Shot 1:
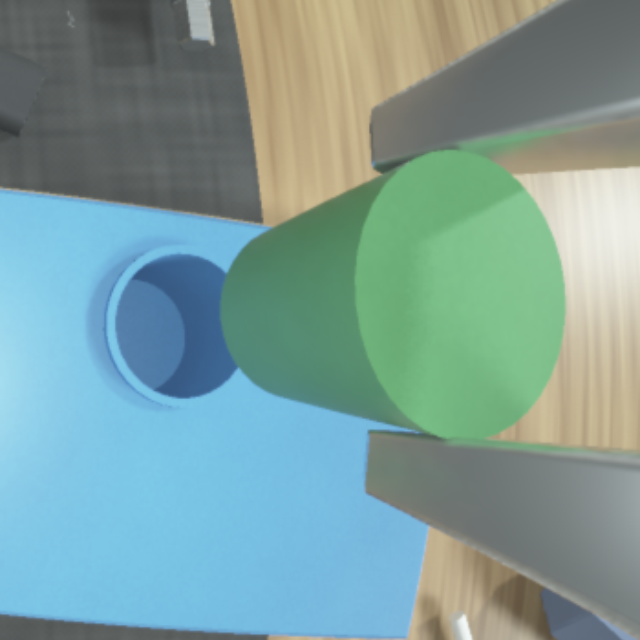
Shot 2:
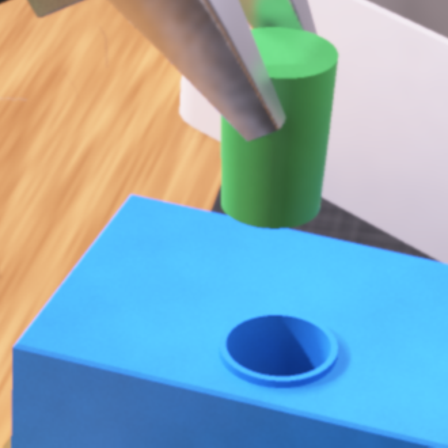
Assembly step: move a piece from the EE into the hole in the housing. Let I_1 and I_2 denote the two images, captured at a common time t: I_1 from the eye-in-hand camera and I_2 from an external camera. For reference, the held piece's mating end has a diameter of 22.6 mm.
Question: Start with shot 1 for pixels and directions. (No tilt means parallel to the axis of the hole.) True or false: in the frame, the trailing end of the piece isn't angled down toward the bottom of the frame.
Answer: False
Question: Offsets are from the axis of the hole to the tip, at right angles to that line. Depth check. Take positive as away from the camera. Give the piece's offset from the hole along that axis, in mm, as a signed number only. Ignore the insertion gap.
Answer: +3.9
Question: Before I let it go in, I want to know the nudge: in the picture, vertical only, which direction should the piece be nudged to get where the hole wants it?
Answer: Up
